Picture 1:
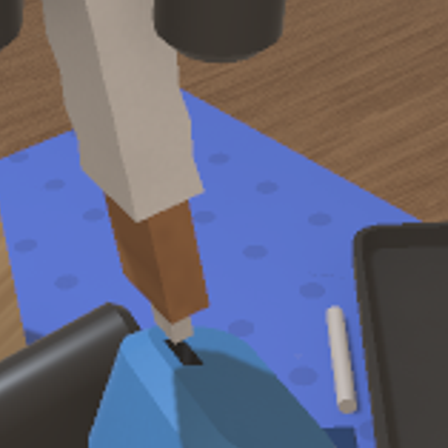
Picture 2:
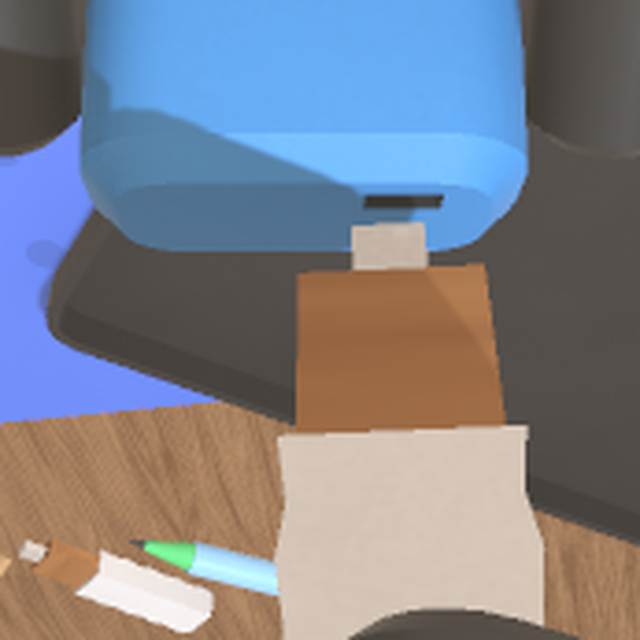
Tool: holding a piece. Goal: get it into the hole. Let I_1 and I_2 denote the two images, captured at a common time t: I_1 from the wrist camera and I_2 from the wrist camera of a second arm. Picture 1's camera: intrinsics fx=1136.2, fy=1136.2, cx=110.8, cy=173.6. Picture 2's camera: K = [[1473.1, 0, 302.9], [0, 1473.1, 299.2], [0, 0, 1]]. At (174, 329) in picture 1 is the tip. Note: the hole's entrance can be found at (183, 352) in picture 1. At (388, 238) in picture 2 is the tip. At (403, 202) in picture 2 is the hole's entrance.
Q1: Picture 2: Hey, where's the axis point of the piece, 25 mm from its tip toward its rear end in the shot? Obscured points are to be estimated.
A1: (407, 555)

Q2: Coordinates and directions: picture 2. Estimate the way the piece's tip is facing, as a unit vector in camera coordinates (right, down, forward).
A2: [0.00, -0.68, 0.74]

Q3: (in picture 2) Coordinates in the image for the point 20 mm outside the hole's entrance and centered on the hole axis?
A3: (409, 503)

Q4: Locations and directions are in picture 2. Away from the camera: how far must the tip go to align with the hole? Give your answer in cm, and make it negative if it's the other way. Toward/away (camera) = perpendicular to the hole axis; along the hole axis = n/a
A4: +0.32

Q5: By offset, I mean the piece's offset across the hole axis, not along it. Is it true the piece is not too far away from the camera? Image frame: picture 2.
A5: Yes

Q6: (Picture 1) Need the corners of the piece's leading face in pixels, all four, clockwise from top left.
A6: (155, 323), (174, 314), (194, 335), (175, 344)

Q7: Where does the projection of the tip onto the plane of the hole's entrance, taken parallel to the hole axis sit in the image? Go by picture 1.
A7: (164, 356)

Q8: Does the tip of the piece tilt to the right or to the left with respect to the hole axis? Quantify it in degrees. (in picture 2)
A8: left, 2°

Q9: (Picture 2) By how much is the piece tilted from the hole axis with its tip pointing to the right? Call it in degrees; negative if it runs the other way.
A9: -2

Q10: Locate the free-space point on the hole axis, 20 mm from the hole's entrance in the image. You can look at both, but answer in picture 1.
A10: (241, 194)

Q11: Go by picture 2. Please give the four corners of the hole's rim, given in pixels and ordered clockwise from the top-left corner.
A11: (364, 193), (444, 193), (440, 209), (362, 209)

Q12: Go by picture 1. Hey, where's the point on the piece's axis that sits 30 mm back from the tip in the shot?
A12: (120, 93)

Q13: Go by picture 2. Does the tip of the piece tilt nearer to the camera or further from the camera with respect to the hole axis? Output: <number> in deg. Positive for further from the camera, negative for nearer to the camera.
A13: +31

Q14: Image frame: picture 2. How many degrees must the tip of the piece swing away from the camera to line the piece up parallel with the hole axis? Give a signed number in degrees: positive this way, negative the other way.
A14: -31

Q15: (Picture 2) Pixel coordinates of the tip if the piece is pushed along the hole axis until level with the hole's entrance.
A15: (387, 185)
